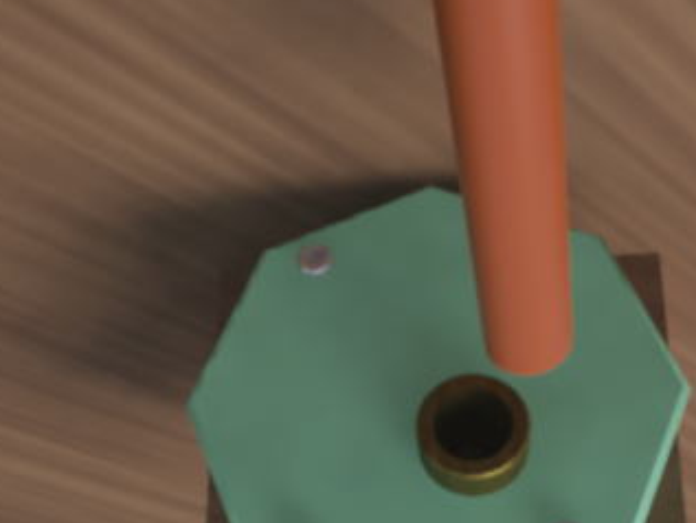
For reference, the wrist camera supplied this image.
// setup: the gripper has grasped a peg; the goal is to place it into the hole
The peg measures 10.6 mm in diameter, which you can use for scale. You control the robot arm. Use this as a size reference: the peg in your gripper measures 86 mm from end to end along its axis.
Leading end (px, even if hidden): (528, 345)
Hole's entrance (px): (472, 424)
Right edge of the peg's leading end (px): (561, 343)
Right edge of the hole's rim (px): (513, 424)
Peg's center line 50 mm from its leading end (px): (495, 6)
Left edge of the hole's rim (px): (432, 423)
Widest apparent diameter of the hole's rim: 81 px
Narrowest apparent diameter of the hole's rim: 73 px
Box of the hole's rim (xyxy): [432, 387, 513, 461]
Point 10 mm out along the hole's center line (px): (471, 392)
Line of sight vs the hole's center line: 23.9°
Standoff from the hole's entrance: 18.3 mm
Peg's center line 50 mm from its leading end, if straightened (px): (546, 64)
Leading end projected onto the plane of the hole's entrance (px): (524, 408)
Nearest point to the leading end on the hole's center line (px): (471, 362)
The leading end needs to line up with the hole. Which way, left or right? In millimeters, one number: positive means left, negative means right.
6.9
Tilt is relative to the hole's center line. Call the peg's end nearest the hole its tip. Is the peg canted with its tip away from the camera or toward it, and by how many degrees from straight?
Tip toward the camera, 7.8°
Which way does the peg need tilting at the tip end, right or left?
Left
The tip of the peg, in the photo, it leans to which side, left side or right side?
right
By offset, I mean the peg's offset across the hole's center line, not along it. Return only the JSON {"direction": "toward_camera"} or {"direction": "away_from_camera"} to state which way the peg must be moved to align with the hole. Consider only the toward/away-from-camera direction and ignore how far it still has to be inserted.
{"direction": "toward_camera"}
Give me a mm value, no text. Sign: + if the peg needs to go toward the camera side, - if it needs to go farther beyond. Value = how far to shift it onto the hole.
2.5
